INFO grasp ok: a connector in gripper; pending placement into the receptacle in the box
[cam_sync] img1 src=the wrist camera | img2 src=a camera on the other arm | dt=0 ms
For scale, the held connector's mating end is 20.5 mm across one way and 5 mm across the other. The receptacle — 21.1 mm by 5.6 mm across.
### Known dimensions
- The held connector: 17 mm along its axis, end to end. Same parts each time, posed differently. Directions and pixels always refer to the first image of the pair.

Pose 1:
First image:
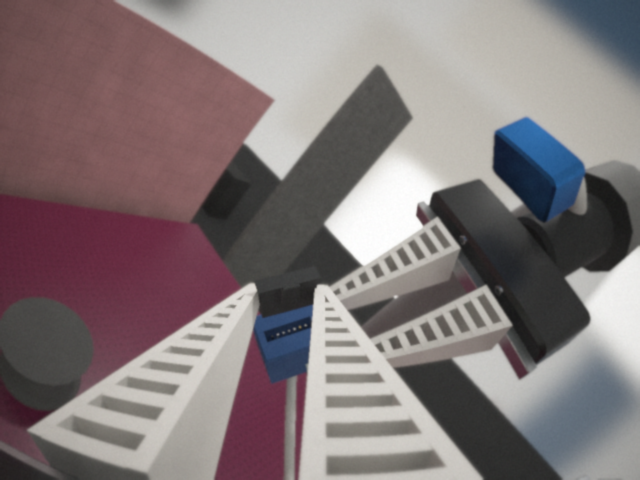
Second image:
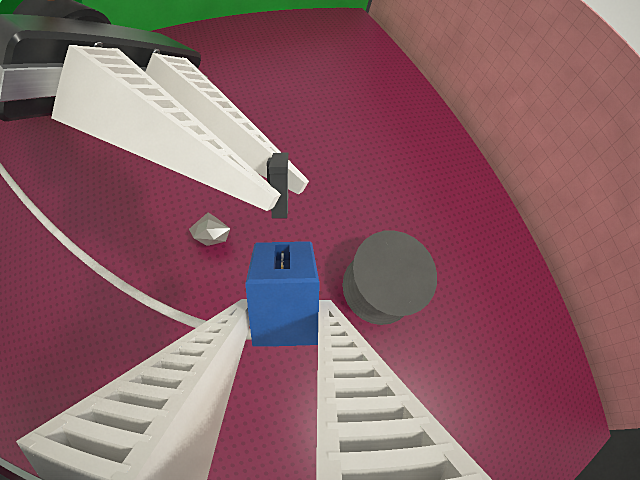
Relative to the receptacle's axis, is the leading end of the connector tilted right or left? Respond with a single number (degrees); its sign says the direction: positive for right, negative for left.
-4
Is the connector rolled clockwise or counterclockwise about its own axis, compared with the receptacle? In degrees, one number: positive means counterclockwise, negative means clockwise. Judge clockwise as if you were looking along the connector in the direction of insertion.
-1
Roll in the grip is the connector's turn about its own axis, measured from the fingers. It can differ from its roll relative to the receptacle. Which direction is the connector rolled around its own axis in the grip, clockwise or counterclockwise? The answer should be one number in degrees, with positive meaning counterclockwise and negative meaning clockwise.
23
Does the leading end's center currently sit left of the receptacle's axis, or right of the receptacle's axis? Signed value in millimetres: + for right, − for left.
0.0
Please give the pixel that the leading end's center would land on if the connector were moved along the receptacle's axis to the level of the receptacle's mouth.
(288, 329)
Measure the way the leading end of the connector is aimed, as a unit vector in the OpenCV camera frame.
[-0.10, 0.70, 0.70]

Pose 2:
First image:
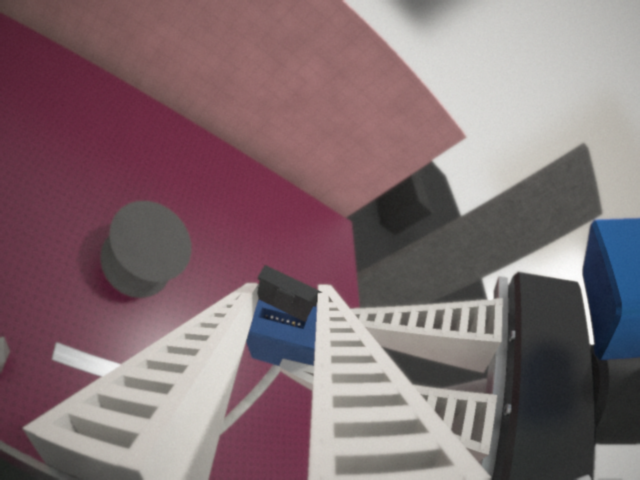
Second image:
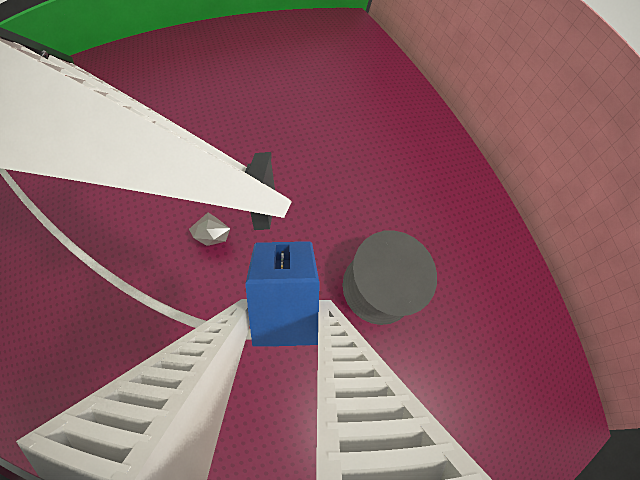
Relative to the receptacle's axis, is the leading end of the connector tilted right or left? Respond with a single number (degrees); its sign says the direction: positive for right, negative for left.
-11
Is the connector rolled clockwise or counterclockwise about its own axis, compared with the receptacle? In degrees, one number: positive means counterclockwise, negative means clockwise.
-4
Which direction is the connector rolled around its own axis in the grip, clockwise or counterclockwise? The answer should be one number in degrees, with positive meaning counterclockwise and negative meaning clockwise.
-20
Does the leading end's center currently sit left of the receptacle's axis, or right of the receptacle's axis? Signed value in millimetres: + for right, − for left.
1.2
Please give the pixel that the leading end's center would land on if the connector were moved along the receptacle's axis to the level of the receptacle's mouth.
(286, 329)
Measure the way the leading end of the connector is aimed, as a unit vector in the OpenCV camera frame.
[-0.24, 0.59, 0.78]
